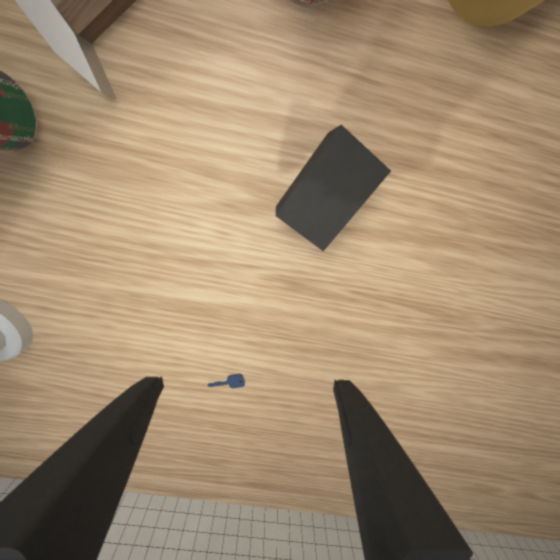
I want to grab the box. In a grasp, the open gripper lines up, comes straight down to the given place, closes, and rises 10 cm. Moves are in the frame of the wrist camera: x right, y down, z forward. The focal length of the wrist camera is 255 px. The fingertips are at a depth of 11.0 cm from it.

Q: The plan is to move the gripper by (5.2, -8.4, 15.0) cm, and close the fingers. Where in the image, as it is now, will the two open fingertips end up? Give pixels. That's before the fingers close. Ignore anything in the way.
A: (282, 239) and (353, 241)

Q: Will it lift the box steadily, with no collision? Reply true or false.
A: false
